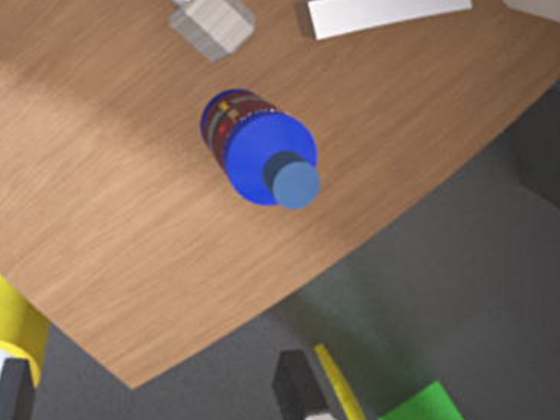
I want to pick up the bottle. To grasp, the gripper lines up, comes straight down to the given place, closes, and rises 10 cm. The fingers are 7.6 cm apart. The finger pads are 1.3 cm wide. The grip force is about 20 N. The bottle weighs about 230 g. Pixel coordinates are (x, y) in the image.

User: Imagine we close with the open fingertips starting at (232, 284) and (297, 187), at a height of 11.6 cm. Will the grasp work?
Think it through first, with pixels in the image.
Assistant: Way in: a finger hits the bottle at (313, 198).
Answer: No.
